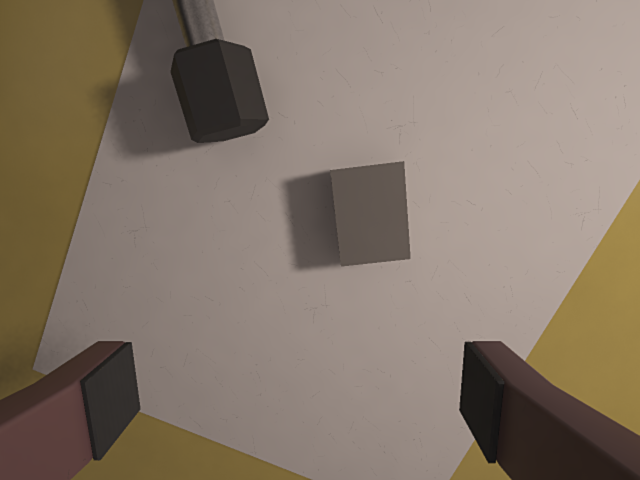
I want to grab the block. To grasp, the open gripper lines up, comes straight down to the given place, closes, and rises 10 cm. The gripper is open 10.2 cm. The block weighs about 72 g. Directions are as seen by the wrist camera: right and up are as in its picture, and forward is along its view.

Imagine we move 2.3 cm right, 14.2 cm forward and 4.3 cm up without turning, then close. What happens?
It's held firmly, and lifts cleanly.

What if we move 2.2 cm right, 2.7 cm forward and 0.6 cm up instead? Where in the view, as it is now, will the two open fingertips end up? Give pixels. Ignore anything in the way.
[228, 333] and [488, 333]

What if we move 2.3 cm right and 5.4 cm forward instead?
[245, 330] and [461, 329]

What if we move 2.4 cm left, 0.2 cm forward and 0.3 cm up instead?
[66, 363] and [381, 364]

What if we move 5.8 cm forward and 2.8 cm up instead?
[201, 270] and [411, 269]

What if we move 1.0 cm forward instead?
[152, 365] and [449, 365]

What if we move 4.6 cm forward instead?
[191, 335] and [418, 334]

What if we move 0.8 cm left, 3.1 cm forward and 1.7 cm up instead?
[158, 304] and [409, 303]
